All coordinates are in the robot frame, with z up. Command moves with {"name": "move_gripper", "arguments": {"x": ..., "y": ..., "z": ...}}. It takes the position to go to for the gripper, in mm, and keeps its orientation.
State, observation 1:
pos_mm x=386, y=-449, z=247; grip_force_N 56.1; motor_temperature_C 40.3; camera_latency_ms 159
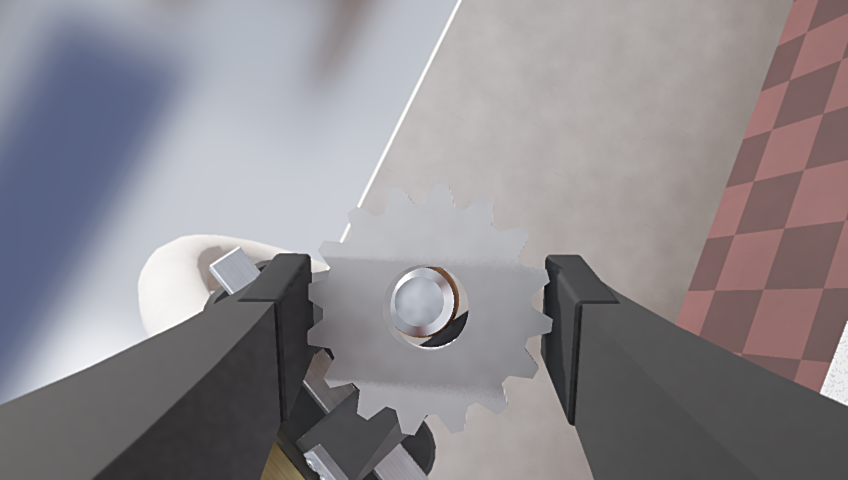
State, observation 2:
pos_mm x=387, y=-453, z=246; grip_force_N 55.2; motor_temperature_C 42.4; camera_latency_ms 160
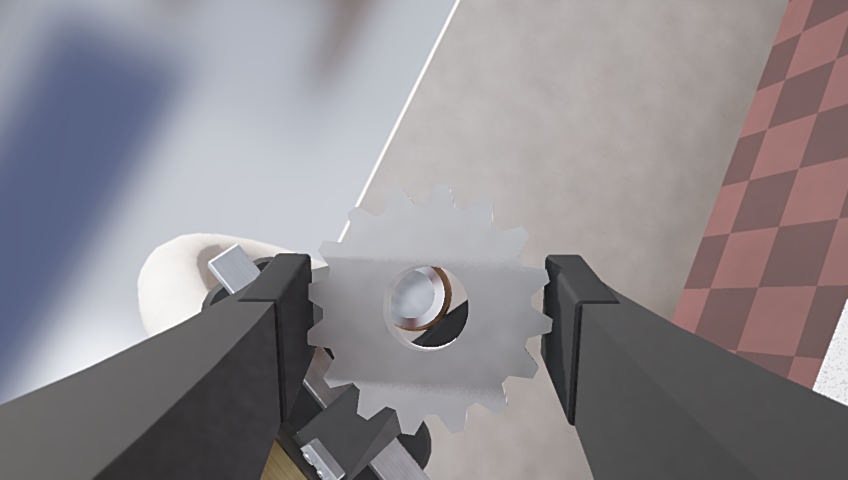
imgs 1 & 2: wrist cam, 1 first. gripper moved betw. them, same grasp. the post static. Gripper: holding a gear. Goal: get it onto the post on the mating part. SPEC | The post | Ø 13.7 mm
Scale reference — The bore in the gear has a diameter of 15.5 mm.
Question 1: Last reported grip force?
55.2 N
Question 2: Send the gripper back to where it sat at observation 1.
{"name": "move_gripper", "arguments": {"x": 386, "y": -449, "z": 247}}
